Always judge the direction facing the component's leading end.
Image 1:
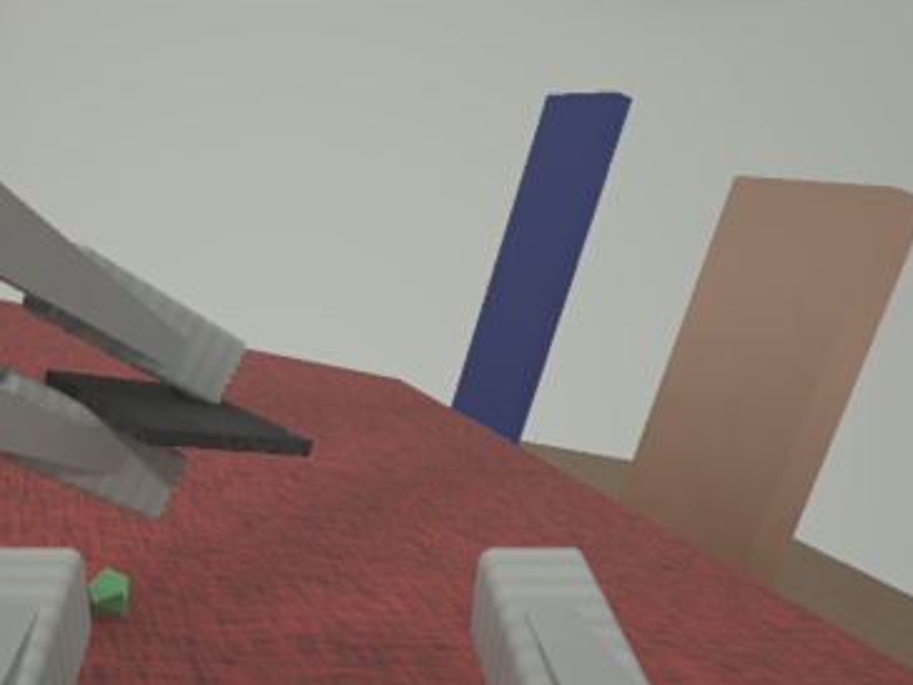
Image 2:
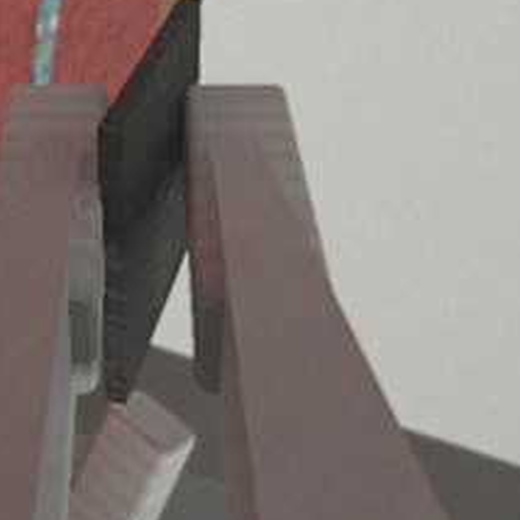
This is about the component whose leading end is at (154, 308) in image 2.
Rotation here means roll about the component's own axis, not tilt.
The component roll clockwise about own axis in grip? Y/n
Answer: no

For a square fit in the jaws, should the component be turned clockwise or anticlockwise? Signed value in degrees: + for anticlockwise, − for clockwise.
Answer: -18
